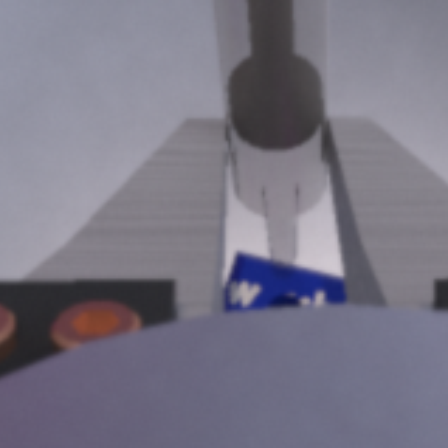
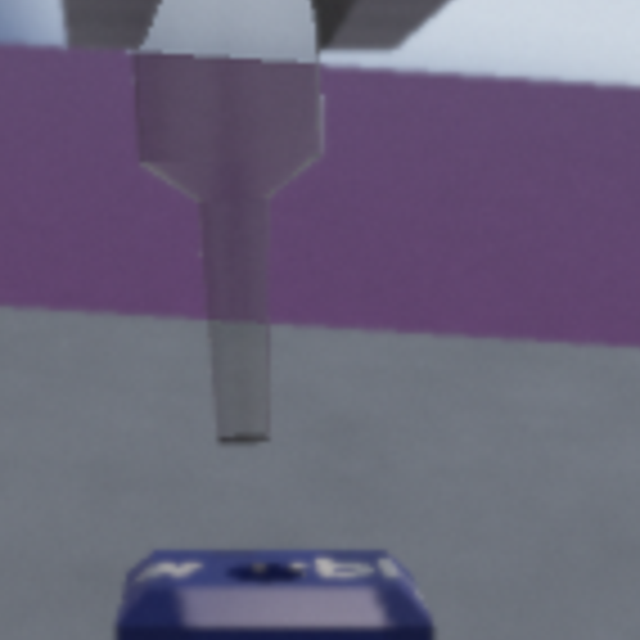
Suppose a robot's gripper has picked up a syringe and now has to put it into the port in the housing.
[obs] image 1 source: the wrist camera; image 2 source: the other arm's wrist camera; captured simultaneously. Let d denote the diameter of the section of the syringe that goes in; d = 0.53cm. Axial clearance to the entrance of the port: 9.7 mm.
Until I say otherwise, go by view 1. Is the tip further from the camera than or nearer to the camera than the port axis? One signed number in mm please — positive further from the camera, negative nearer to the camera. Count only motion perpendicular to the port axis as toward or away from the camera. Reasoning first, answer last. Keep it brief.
View 1: tip at (283, 255), port at (285, 311)
View 2: tip at (243, 439), port at (265, 573)
Let g be the gap along the axis, d the offset away from view 1's camera, and s the offset to the right in view 1
s ≈ -0.7 mm
In view 1 it looks 8.6 mm out along the axis: 0.47 g + 0.88 d = 8.6
In view 2 it looks 10.4 mm out along the axis: 0.97 g + 0.23 d + 0.05 s = 10.4
Solving: g = 9.7 mm, d = 4.6 mm
Answer: 4.6
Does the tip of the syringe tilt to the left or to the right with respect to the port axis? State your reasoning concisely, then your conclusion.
Tip at (283, 255)
50 mm back along its center line: (272, 46)
If it were straight, that would be at (291, 46)
The difference has a component of 19.4 px to the left
At about 7.99 px/mm, that's 19.4 / 7.99 = 2.4 mm
Its tail end leans asin(2.4 / 50) = 3° that way, so its tip points to the right
Answer: right
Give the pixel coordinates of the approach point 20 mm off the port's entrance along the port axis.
(288, 246)
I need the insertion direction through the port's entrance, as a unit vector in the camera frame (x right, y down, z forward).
[0.03, 0.68, 0.73]
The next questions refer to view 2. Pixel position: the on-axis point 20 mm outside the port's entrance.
(267, 310)
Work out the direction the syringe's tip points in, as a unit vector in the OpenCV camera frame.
[0.05, 0.96, 0.28]
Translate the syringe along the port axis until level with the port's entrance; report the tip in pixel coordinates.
(243, 560)
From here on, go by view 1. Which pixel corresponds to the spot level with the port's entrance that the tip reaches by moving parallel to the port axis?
(282, 285)
